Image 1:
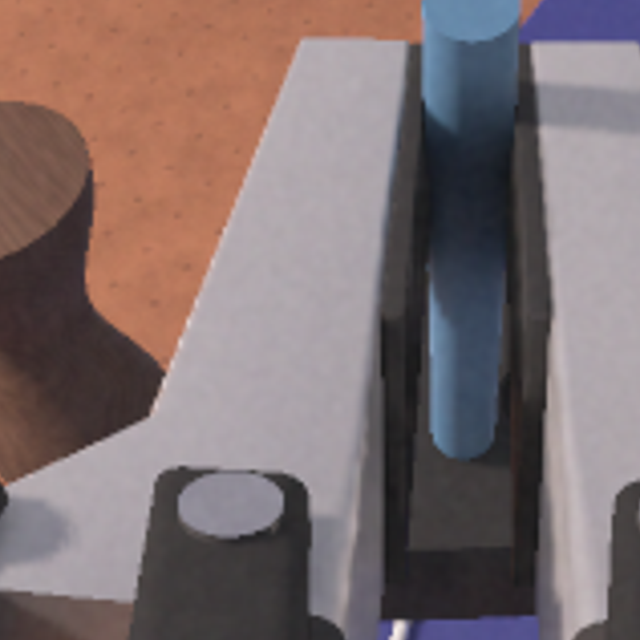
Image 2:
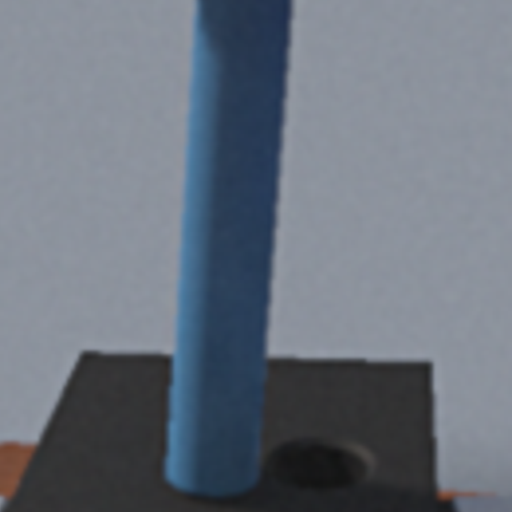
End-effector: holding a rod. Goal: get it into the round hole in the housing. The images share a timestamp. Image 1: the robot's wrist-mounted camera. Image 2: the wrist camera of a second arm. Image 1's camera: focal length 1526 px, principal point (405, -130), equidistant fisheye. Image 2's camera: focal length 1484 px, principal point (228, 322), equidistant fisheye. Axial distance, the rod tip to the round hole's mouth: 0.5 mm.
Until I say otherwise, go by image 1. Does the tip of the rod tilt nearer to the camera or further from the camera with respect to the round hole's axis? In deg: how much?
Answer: nearer, 4°
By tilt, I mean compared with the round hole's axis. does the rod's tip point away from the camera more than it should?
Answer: no
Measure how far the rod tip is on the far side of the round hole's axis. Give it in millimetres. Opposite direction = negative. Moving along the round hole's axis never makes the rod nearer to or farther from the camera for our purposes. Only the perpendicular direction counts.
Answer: -3.0
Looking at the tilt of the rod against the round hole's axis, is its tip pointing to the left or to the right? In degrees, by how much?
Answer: left, 4°
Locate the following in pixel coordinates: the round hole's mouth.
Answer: (535, 397)
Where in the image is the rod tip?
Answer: (463, 431)
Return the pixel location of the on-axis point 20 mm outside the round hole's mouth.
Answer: (531, 329)
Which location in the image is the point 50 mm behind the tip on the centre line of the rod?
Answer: (468, 191)
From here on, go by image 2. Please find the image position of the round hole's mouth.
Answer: (320, 462)
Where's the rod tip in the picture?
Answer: (212, 476)
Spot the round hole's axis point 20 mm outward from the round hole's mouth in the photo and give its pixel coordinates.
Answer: (323, 214)
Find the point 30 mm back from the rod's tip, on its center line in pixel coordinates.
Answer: (239, 77)
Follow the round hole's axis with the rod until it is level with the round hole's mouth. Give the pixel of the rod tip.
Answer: (212, 481)
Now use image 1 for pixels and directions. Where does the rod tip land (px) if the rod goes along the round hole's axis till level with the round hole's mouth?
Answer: (463, 432)
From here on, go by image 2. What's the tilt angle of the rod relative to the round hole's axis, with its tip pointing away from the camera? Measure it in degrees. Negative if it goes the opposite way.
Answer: -4
